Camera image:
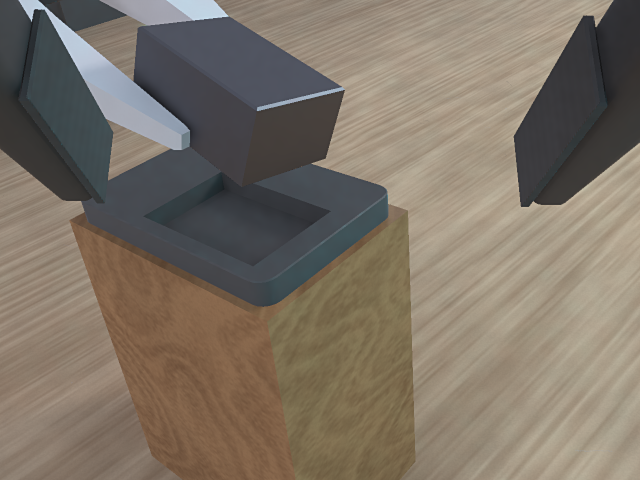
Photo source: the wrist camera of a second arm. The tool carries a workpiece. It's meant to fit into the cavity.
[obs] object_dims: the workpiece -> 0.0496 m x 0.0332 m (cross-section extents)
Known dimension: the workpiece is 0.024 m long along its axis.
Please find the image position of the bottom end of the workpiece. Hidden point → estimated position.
(228, 131)

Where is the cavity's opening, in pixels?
(235, 213)

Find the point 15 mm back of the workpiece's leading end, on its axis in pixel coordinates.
(236, 85)

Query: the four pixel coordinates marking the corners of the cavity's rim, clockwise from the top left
(142, 216), (221, 171), (331, 211), (253, 266)

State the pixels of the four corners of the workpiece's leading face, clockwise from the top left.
(134, 103), (218, 86), (322, 159), (241, 187)

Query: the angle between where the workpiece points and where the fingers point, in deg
89

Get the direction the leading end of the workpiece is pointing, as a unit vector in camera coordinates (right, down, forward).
[-0.23, 0.78, 0.58]

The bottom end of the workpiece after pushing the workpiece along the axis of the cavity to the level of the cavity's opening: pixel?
(244, 216)

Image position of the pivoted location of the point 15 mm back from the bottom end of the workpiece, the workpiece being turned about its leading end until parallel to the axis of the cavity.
(219, 82)

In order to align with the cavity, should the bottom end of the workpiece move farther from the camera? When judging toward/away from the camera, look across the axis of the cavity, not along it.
Yes

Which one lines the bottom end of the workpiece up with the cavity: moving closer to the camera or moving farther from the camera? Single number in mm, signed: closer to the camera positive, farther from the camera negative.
-3

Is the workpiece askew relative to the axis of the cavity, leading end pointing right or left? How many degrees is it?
18° left

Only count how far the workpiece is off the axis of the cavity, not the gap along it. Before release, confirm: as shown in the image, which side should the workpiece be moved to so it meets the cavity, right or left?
Left

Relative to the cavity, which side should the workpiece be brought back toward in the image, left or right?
Left

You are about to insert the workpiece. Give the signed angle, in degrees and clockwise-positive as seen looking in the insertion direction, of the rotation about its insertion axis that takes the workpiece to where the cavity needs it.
-3°

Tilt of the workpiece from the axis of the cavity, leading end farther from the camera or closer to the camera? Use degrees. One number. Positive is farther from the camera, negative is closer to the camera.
7

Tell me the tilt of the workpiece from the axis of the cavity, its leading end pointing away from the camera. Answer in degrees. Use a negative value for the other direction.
7
